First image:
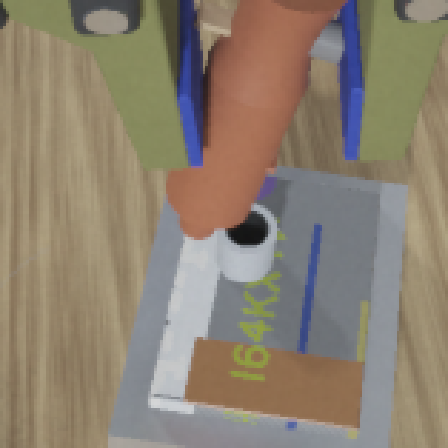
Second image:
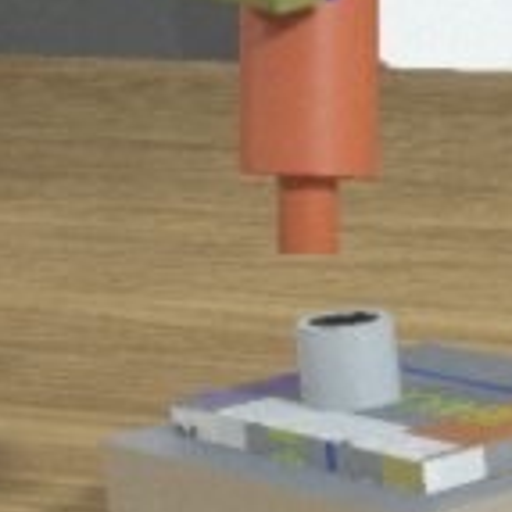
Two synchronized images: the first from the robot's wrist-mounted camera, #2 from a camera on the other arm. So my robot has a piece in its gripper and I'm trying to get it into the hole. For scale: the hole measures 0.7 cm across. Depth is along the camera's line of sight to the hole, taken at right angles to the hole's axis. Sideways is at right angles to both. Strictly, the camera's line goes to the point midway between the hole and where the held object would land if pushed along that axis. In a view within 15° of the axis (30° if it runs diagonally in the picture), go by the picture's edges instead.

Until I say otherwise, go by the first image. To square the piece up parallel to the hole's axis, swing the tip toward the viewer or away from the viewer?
Away

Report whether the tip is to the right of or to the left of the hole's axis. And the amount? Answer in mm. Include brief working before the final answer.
Tip at (196, 224), hole at (247, 228)
Gap along the axis ≈ 9.8 mm
Pushed straight in, it lands at (195, 255)
Its miss has a component of 49.8 px to the left
Scale that way ≈ 5.83 px/mm
Offset = 49.8 / 5.83 = 8.5 mm
Answer: 8.5 mm left

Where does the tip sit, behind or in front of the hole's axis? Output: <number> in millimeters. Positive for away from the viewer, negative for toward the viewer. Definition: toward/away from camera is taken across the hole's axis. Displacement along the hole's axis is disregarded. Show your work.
The first image: tip at (196, 224), hole at (247, 228)
The second image: tip at (307, 254), hole at (343, 319)
Let g be the gap along the axis, d the offset away from the first image's camera, and s the offset to the right in the first image
s ≈ -8.5 mm
In the first image it looks -0.3 mm out along the axis: 0.54 g + 0.84 d + 0.03 s = -0.3
In the second image it looks 7.5 mm out along the axis: 0.98 g + 0.16 d + 0.12 s = 7.5
Solving: g = 9.7 mm, d = -6.3 mm
Answer: -6.3

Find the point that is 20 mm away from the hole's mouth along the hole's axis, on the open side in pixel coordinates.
(255, 160)

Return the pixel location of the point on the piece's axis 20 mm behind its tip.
(227, 148)

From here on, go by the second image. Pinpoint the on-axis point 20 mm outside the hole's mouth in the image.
(323, 148)

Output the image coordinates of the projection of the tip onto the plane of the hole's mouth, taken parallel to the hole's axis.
(317, 340)

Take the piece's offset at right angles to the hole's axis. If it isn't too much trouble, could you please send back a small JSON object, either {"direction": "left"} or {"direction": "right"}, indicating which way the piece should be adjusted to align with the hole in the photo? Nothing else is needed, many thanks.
{"direction": "right"}

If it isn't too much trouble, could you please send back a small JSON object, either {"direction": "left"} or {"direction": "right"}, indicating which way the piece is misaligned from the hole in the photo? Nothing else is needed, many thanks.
{"direction": "left"}
